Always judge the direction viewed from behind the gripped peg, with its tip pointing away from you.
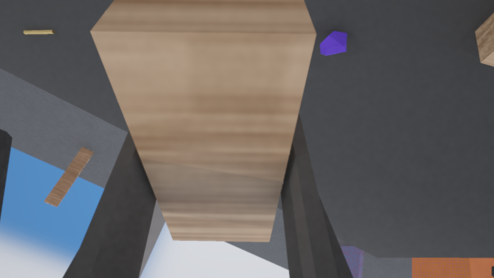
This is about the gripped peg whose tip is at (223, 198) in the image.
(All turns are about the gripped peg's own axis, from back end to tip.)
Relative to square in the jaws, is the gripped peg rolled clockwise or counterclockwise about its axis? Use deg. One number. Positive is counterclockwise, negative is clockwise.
0.0
